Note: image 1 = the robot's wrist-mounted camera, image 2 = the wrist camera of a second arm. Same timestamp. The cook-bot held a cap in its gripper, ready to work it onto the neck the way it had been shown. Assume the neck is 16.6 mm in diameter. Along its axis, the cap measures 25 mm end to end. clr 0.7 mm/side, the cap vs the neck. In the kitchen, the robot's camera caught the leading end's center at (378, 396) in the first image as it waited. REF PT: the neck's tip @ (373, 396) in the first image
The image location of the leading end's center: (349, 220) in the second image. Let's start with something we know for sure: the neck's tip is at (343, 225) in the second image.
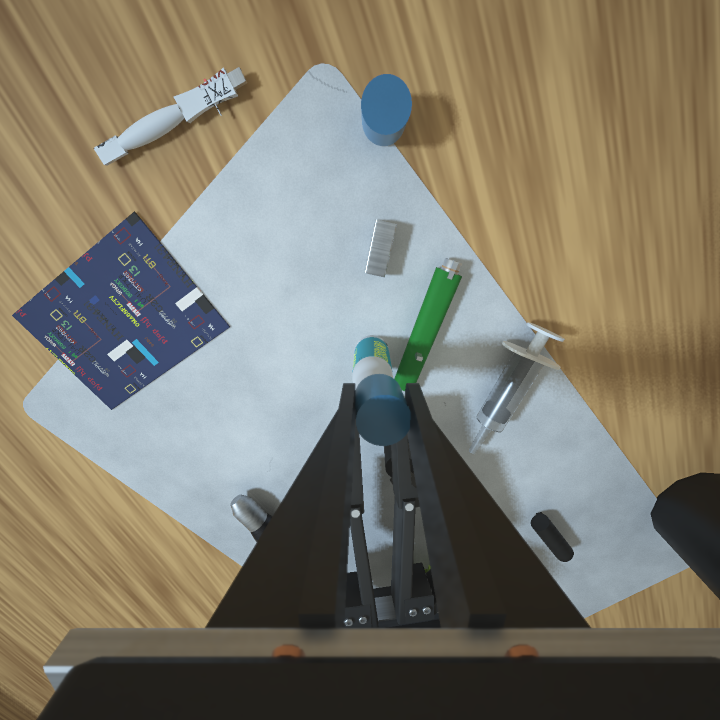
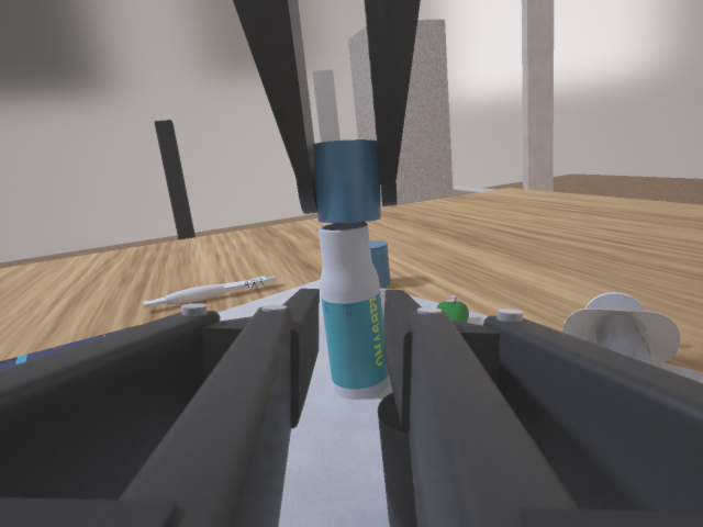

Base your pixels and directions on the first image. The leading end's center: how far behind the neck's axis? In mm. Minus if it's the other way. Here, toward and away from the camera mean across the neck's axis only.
-0.7
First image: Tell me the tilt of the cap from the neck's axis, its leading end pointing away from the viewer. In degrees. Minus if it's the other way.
5
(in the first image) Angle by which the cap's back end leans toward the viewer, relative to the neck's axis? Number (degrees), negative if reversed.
5
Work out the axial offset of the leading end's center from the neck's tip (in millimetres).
1.6 mm
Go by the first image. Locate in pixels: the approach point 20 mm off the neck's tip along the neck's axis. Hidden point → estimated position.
(373, 419)
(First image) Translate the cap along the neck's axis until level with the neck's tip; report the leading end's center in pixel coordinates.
(378, 394)
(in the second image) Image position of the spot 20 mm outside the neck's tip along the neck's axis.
(336, 164)
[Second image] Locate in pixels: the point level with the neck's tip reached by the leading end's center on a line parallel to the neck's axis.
(350, 224)
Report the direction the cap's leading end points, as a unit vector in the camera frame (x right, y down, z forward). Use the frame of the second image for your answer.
[0.05, 0.99, 0.17]
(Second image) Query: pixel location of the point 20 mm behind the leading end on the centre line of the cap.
(346, 158)
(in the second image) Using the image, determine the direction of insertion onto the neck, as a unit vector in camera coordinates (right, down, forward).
[0.11, 0.96, 0.25]
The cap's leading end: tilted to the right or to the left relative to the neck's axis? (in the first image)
left
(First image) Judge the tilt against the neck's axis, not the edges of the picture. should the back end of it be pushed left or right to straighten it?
left
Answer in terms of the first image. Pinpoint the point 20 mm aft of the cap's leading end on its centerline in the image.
(382, 415)
